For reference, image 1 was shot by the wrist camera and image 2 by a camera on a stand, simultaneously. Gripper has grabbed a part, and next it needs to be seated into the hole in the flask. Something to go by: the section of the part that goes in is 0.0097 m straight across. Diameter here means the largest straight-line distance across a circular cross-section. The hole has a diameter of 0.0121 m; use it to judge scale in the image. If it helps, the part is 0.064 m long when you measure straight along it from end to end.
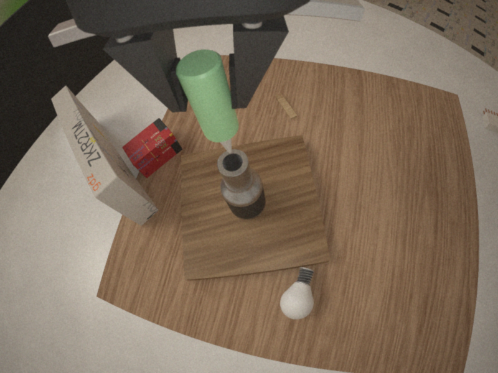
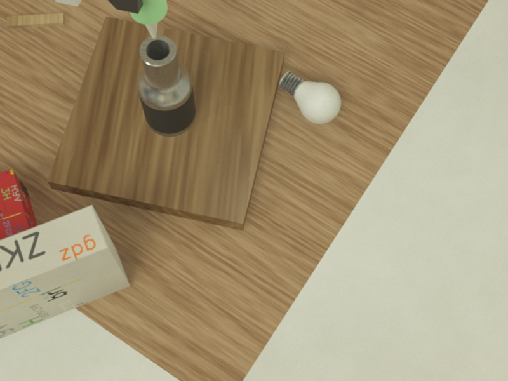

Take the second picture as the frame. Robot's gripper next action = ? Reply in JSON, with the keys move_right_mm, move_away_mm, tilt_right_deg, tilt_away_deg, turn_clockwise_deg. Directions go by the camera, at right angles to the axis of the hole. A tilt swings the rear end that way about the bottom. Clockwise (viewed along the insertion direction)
{"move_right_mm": 0.6, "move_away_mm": -0.8, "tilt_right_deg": 0, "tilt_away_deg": 0, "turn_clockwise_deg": 0}
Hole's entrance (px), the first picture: (232, 162)
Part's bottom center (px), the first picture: (229, 151)
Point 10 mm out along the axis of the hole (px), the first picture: (229, 153)
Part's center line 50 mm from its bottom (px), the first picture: (206, 88)
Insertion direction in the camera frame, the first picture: [0.12, 0.40, 0.91]
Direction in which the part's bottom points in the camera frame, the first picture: [0.12, 0.40, 0.91]
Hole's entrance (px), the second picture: (157, 50)
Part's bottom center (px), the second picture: (154, 36)
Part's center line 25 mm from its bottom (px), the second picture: (147, 5)
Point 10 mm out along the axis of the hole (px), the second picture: (155, 38)
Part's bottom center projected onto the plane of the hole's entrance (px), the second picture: (156, 48)
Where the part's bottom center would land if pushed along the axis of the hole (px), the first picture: (233, 160)
